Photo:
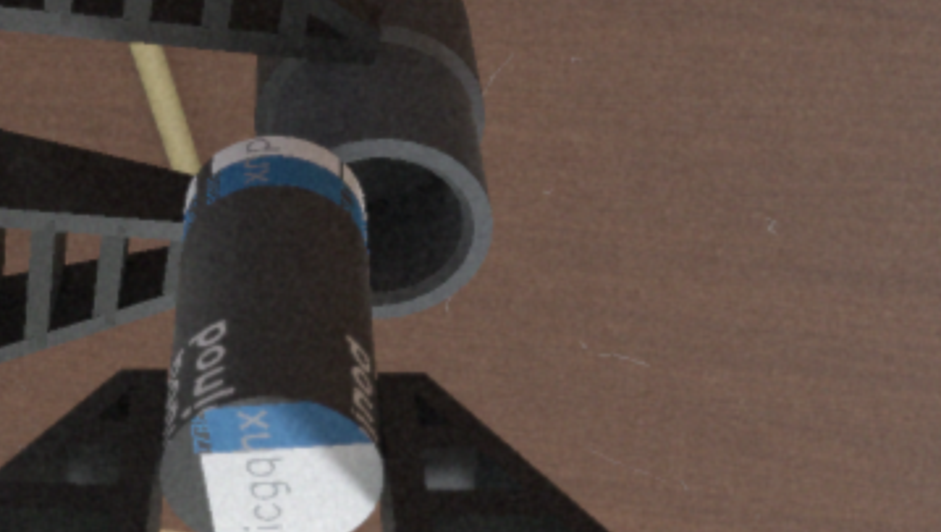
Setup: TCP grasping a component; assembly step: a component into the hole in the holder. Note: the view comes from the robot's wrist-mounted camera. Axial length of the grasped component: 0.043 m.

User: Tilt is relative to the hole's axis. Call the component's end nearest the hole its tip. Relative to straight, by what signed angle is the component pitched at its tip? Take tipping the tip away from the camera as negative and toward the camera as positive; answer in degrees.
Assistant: -2.1°
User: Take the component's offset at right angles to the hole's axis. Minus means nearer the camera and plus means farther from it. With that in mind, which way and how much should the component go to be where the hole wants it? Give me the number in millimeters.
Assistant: +8.3 mm
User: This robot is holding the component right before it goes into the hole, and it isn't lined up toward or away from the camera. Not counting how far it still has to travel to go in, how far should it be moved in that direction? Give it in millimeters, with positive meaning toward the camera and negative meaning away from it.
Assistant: -8.3 mm
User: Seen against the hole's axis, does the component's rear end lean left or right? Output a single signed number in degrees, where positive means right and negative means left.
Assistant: 0.1
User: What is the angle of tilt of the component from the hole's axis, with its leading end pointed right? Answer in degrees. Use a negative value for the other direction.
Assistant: -0.1
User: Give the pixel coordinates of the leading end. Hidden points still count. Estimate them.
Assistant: (274, 212)
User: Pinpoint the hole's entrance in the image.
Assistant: (377, 233)
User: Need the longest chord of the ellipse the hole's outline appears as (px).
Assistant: 173
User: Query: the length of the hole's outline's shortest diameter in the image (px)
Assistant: 134
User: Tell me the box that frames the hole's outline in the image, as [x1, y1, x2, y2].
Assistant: [291, 163, 463, 298]
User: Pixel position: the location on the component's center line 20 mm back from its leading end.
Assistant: (273, 320)
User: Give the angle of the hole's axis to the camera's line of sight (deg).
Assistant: 38.6
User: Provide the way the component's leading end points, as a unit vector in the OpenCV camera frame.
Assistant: [0.02, -0.63, 0.78]
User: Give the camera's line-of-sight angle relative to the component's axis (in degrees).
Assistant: 35.5
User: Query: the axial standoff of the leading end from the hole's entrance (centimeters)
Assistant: 0.57
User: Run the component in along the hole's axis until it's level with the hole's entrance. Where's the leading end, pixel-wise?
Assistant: (275, 183)
